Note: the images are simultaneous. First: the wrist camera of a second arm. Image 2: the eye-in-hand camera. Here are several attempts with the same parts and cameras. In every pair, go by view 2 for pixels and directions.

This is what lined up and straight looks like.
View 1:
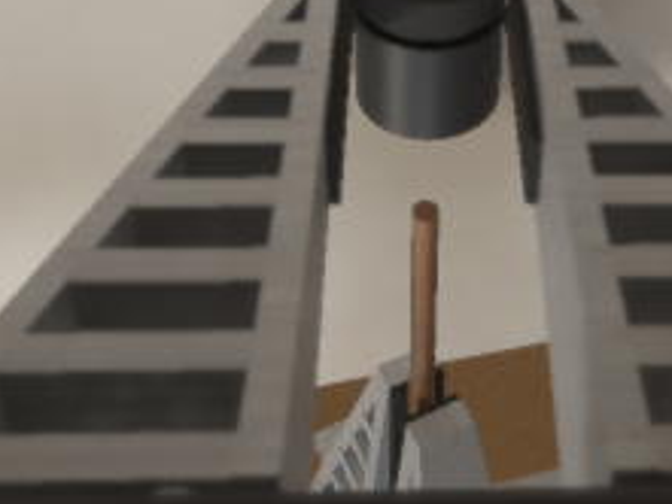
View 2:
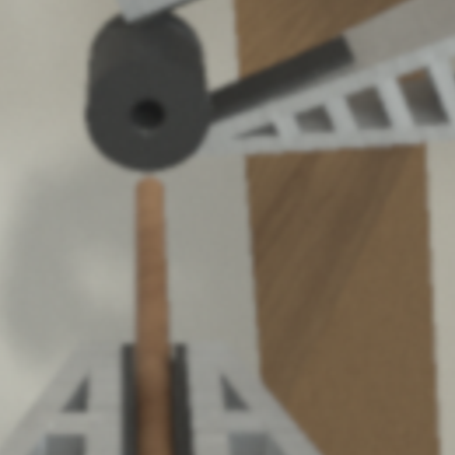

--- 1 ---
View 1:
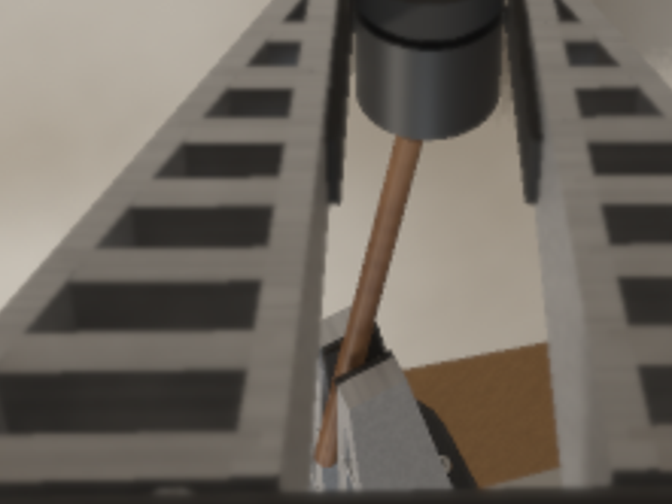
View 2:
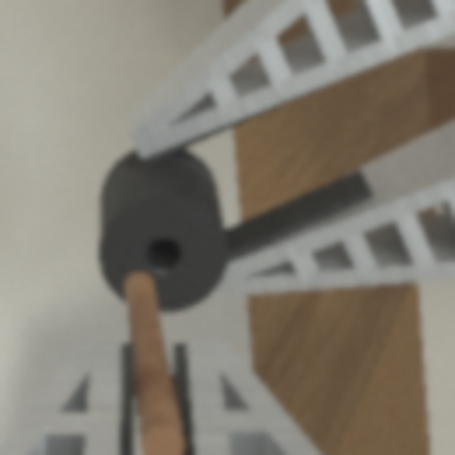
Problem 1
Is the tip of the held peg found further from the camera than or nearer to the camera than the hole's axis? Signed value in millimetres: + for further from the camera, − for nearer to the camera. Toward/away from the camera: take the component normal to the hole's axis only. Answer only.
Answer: -0.8
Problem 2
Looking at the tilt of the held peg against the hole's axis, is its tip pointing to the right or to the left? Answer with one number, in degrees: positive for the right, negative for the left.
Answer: -2
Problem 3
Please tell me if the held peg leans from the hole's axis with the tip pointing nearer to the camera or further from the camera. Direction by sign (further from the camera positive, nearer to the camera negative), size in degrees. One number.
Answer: +14

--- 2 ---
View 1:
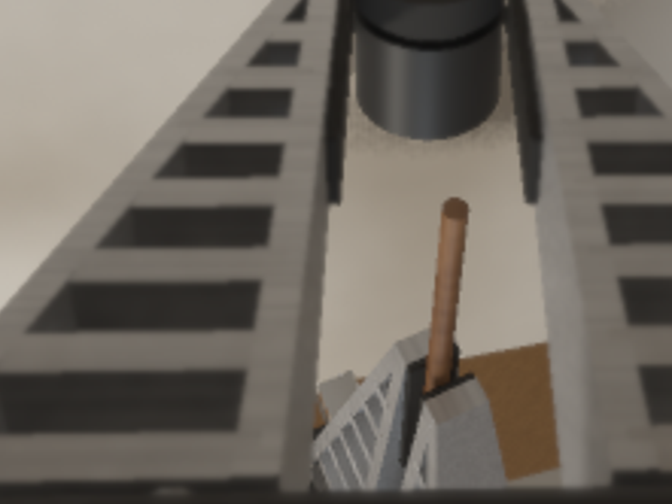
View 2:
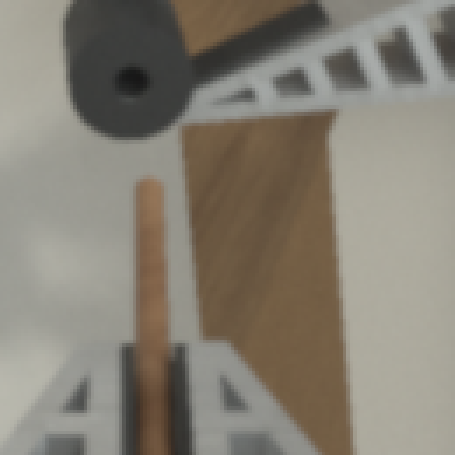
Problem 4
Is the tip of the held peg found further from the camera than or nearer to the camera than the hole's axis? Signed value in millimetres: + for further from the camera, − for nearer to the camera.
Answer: +4.8
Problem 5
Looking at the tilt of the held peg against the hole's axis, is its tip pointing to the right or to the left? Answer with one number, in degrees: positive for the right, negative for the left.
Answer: +5
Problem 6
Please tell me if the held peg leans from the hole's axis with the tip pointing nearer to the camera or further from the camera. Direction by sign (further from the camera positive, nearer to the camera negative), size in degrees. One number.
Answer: +1

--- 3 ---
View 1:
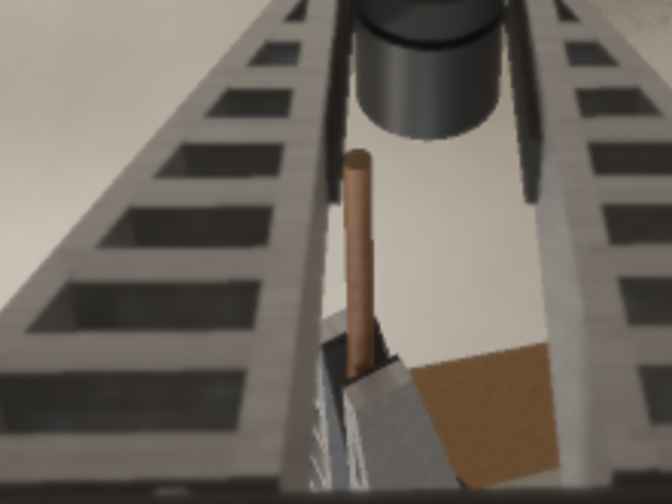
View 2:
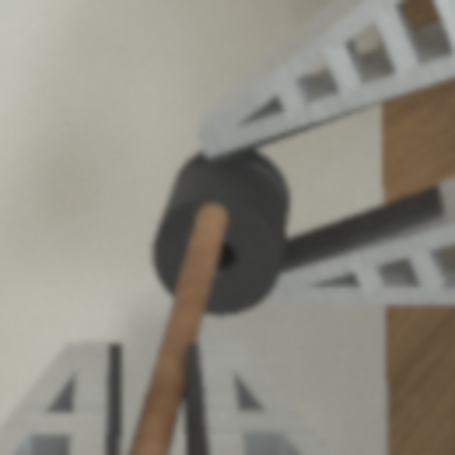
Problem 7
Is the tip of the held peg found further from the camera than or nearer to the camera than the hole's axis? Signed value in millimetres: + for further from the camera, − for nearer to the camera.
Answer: -10.3
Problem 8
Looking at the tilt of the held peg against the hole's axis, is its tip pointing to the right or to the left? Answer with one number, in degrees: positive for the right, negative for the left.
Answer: 0
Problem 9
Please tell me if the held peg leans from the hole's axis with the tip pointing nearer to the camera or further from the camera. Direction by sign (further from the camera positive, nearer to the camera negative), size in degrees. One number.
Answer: 0

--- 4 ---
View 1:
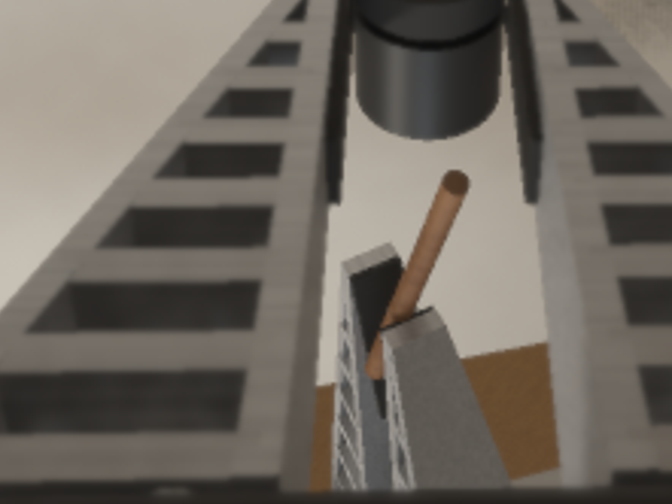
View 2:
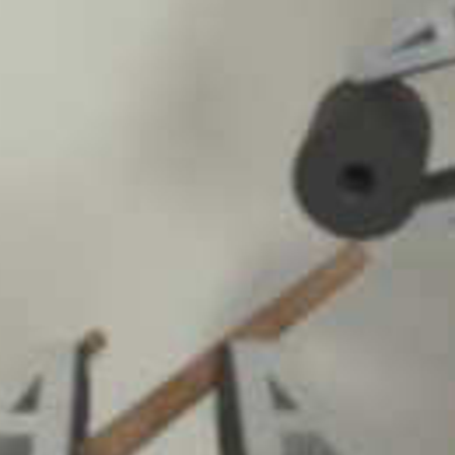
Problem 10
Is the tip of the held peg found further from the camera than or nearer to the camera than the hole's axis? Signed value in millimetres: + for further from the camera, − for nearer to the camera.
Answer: +3.2
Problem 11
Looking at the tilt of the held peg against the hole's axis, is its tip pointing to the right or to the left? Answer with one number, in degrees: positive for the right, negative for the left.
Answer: +17
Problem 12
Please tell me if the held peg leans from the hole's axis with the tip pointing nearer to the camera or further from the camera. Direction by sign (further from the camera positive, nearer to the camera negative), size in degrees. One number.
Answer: +2
